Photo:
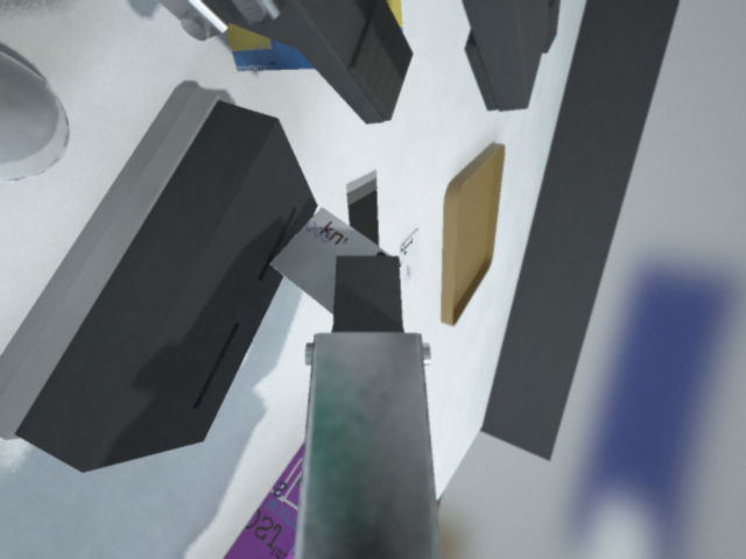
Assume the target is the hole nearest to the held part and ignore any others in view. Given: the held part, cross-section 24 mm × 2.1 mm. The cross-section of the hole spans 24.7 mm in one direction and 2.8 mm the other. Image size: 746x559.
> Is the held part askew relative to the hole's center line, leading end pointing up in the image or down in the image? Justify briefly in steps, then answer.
Leading end at (297,235)
10 mm back along its center line: (320,253)
If it were straight, that would be at (326,246)
The difference has a component of 8.6 px down in the image
At about 3.31 px/mm, that's 8.6 / 3.31 = 2.6 mm
Its rear end leans asin(2.6 / 10) = 15° that way, so its leading end points up in the image
Answer: up
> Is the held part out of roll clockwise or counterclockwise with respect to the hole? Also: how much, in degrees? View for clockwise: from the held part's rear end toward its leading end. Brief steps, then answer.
Across its leading end, its midline runs from (270,264) to (322,208)
Matched to the hole, that would run from (271,265) to (322,207)
So it's rolled about 2° clockwise
Answer: 2° clockwise
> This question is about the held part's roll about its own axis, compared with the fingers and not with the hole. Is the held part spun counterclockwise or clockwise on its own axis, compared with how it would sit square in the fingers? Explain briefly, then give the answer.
Across its leading end, its midline runs from (270,264) to (322,208)
Square in the fingers, that would run from (268,261) to (323,211)
So it's rolled about 10° counterclockwise
Answer: counterclockwise
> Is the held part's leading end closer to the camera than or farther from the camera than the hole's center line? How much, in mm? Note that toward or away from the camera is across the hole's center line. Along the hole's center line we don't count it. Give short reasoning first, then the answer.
Leading end at (297,235), hole at (278,243)
Gap along the axis ≈ 3.6 mm
Pushed straight in, it lands at (286,232)
Its miss has a component of 4.6 px farther from the camera
Scale that way ≈ 1.4 px/mm
Offset = 4.6 / 1.4 = 3.3 mm
Answer: 3.3 mm farther
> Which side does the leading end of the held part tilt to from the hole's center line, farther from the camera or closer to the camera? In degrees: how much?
7° farther
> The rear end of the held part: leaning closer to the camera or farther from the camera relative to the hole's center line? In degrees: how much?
7° closer
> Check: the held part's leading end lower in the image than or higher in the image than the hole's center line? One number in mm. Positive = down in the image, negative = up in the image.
-4.1
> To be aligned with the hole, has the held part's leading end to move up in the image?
no
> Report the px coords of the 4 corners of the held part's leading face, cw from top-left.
(321,206), (323,209), (271,265), (269,263)
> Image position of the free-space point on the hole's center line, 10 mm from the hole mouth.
(307,254)
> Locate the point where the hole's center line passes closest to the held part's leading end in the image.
(288,247)
